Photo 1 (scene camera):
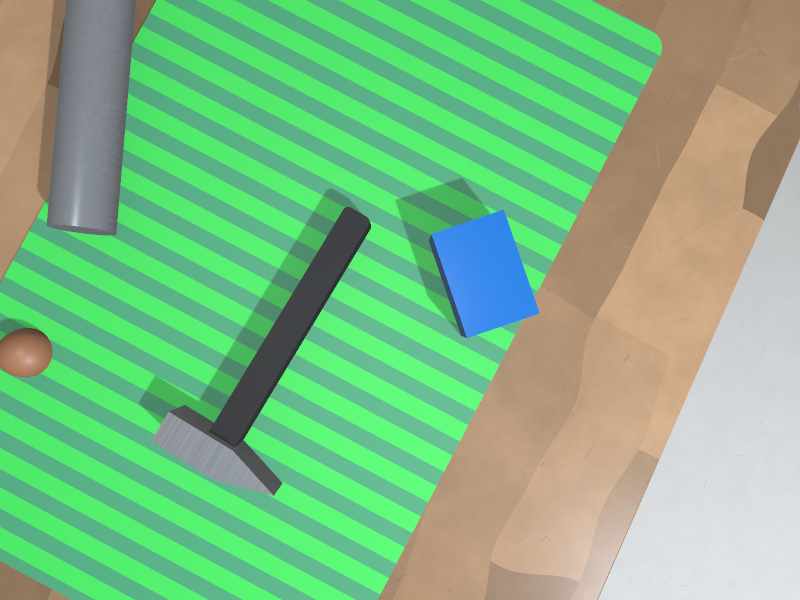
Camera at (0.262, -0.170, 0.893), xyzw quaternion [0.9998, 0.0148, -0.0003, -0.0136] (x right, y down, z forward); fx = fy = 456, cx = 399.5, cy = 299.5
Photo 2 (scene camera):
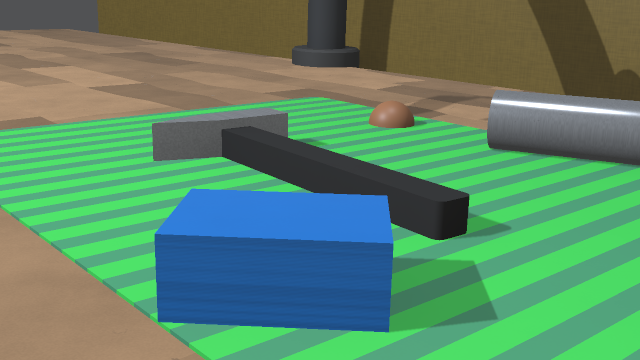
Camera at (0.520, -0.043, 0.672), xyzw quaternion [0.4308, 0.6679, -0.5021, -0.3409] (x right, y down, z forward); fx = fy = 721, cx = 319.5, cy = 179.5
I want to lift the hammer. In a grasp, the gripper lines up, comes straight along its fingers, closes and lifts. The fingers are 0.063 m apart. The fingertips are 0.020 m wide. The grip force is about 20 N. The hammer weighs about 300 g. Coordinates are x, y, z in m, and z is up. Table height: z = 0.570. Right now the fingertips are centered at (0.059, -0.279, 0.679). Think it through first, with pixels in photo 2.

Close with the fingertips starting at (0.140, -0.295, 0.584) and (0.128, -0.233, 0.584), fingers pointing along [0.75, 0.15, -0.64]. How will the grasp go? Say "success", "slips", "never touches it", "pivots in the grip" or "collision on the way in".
Open fingertips: (189, 125) and (286, 131)
Their height above the table: 0.014 m
Way in: clear.
The fingers overlap it by 0.026 m from their tips.
Width at the pads: 0.045 m
Once gripped, the pads press on it head-on.
Weight: about 300 g
Center of mass: (240, 136)
The pads can hold that.
Answer: success
